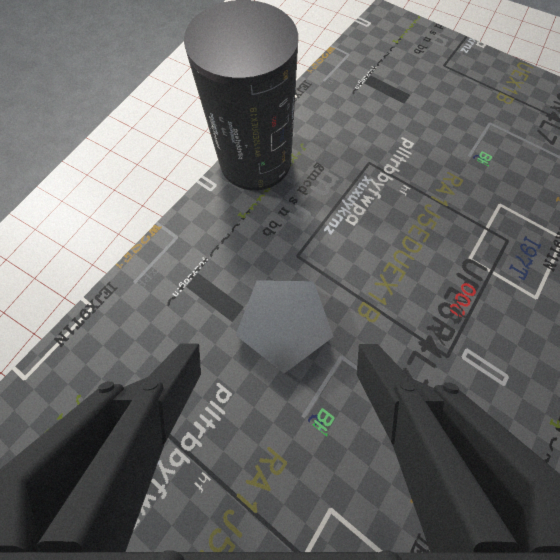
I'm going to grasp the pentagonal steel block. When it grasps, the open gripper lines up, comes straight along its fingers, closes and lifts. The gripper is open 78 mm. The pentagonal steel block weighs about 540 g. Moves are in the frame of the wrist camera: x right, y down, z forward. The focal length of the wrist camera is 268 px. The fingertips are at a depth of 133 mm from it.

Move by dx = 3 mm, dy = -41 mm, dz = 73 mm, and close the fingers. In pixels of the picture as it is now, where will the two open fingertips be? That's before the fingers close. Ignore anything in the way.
(233, 277) and (334, 278)

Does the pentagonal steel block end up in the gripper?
No.
